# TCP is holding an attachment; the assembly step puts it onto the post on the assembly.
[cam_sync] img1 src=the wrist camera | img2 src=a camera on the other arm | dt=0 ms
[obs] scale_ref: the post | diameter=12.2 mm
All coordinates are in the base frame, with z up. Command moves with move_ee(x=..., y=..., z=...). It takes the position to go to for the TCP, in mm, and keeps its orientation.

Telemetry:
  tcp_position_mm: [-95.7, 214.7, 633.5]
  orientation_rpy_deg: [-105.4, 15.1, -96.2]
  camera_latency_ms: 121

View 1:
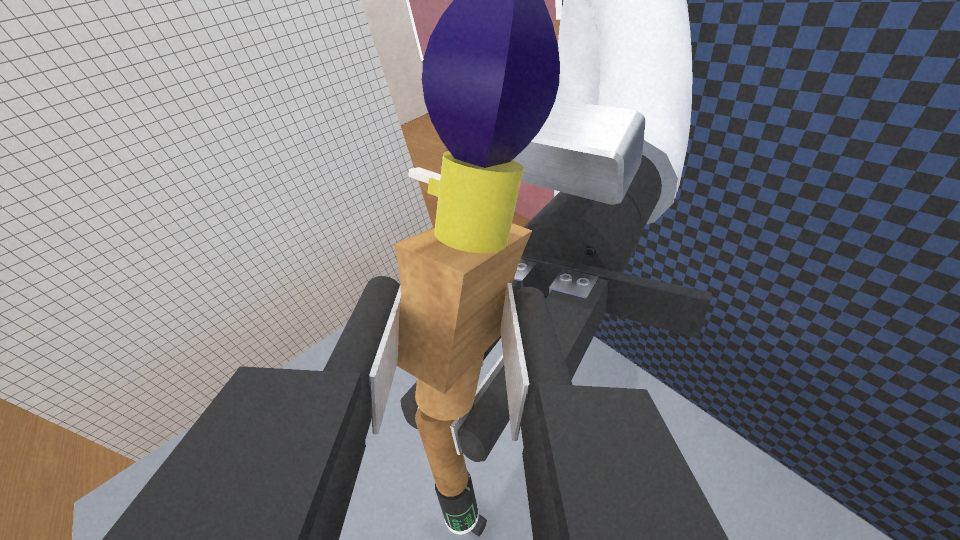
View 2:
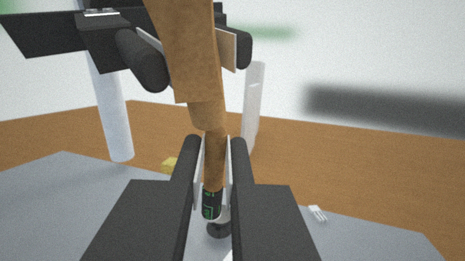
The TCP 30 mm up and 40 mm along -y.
move_ee(x=-95.7, y=174.7, z=663.5)

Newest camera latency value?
121 ms
